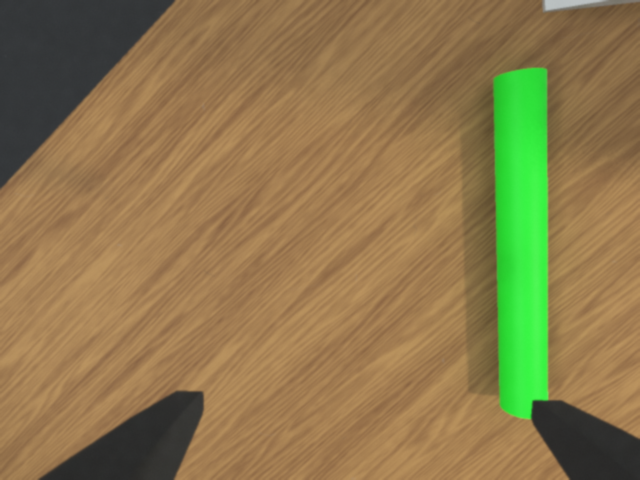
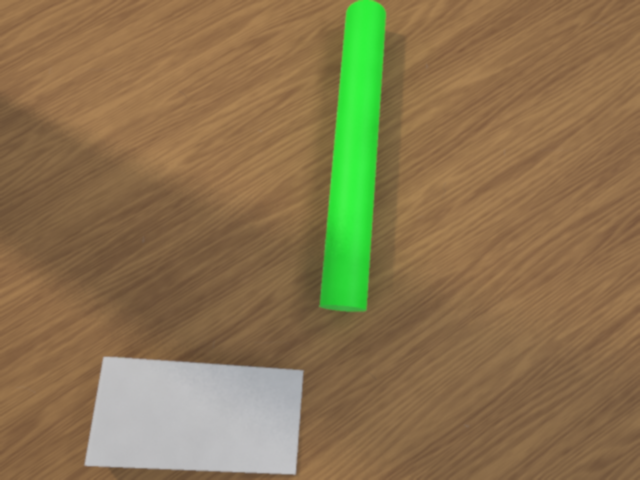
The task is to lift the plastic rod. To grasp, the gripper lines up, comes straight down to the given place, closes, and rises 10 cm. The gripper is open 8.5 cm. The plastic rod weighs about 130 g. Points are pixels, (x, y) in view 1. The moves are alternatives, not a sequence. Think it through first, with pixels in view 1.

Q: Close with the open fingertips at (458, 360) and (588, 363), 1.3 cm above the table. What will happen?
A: Way in: clear.
The fingers overlap it by 1.6 cm from their tips.
Width at the pads: 2.9 cm
Once gripped, the pads press on it about 5° from head-on.
Weight: about 130 g
Center of mass: (521, 249), 7.6 cm horizontally from the middle of where it's gripped
The pads can hold that.
Answer: It's held firmly, and lifts cleanly.

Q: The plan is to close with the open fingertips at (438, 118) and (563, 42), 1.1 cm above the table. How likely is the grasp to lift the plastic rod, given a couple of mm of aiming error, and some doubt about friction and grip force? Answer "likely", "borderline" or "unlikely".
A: Way in: clear.
The fingers overlap it by 1.8 cm from their tips.
They meet a corner or a slope.
That's too steep for friction to hold.
Answer: unlikely
